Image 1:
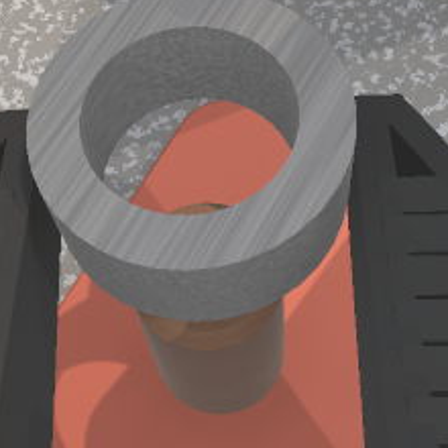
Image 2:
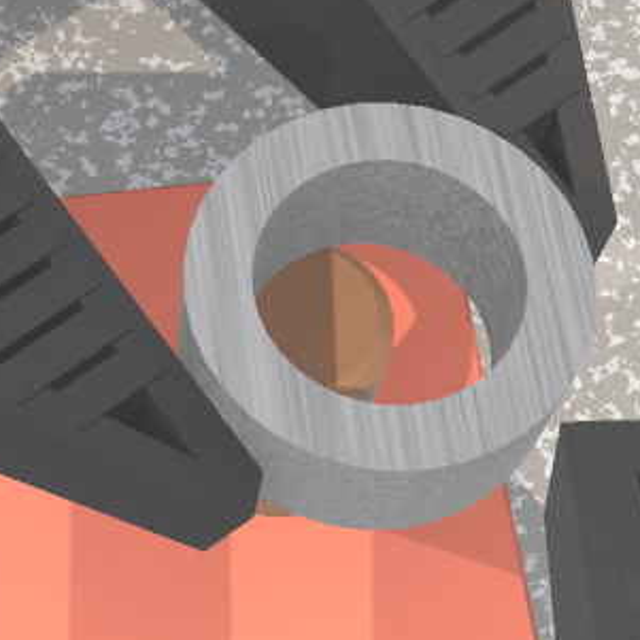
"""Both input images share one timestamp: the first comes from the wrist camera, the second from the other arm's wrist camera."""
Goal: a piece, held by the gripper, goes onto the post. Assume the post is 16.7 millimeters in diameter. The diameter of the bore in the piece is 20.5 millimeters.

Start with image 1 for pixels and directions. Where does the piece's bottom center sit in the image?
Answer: (199, 180)

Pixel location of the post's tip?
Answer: (204, 268)

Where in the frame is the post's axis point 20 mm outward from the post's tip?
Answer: (188, 181)

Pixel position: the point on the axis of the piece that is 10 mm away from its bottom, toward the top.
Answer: (190, 132)

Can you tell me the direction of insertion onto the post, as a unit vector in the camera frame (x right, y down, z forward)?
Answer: [0.13, 0.51, 0.85]

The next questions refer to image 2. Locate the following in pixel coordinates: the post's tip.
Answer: (299, 316)

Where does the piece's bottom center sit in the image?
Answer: (365, 354)

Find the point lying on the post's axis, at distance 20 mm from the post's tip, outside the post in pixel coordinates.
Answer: (323, 197)

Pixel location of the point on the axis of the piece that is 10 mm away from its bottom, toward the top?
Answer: (382, 298)

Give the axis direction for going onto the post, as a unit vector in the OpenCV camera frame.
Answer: [0.02, 0.36, 0.93]

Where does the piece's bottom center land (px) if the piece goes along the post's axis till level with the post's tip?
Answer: (357, 380)

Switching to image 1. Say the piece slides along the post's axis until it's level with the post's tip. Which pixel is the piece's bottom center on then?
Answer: (202, 202)

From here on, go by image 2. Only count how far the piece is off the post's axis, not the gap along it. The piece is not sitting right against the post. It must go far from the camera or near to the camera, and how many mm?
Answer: Far from the camera, by 4.6 mm.

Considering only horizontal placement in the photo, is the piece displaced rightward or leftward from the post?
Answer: It's displaced rightward.

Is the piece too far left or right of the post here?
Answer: right

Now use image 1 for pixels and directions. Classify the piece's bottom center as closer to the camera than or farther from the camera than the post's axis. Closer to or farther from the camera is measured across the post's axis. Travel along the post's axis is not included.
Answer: farther

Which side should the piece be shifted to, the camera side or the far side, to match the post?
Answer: The camera side, 7.6 mm.
